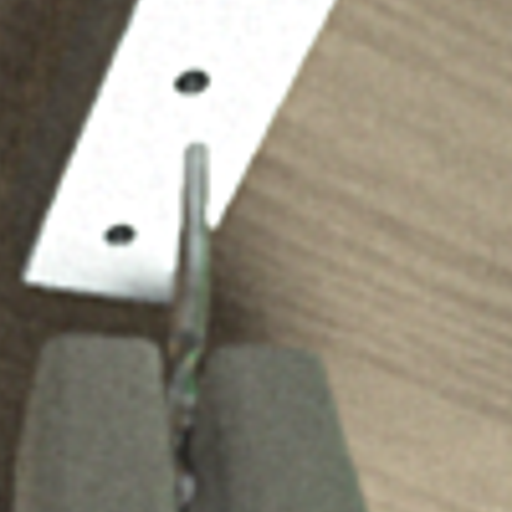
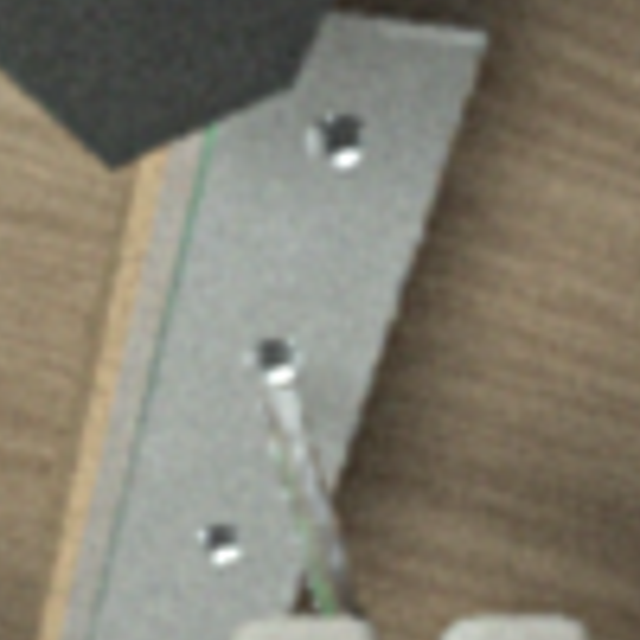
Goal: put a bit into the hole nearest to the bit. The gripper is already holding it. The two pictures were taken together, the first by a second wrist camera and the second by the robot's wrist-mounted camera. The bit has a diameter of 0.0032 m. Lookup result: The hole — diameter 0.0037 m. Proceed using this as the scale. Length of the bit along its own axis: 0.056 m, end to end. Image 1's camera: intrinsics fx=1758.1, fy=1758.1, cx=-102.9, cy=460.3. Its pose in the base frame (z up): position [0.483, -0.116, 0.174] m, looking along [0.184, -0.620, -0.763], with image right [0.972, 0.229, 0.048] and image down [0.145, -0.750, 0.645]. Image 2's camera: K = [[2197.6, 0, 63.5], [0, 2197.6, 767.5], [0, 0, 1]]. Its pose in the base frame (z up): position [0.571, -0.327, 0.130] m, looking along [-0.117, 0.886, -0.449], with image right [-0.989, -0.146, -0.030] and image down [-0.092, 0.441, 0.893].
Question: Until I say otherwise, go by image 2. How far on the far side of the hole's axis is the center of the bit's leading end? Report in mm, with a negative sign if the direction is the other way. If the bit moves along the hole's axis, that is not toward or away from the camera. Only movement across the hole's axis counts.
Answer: -2.0

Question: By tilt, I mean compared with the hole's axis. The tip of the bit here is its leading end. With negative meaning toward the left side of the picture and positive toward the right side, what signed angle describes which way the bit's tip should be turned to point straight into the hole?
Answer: +8°

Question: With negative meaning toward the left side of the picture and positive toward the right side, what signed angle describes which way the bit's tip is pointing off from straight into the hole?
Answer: -8°

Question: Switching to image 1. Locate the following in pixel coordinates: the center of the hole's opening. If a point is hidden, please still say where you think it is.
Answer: (191, 82)

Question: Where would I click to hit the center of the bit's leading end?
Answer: (196, 148)

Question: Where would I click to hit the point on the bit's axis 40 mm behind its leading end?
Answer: (179, 479)

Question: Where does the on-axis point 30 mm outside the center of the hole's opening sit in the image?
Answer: (227, 308)

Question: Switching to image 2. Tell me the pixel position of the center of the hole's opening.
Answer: (274, 359)

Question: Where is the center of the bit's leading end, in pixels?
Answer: (279, 402)

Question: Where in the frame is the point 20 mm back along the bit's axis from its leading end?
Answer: (335, 585)

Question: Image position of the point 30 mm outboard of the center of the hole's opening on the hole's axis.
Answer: (299, 639)

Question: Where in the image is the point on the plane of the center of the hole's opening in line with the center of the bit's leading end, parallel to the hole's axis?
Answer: (274, 340)

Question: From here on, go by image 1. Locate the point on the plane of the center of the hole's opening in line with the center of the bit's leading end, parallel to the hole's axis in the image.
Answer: (189, 98)
